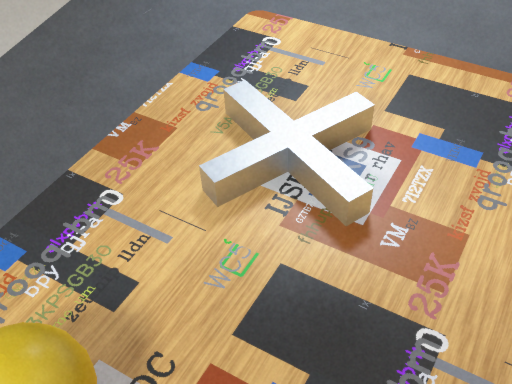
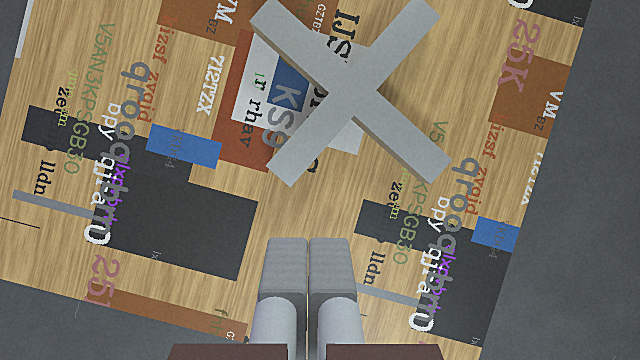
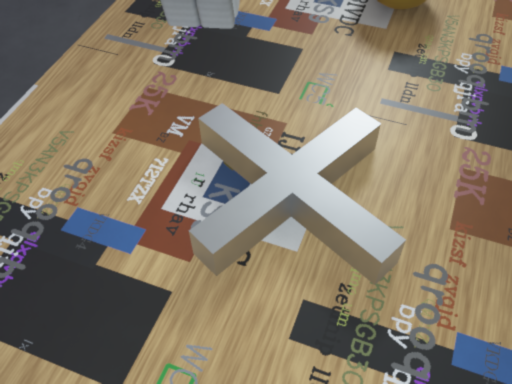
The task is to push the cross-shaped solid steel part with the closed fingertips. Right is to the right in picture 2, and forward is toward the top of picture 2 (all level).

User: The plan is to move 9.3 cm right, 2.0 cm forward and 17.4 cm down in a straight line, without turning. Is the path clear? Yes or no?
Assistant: No
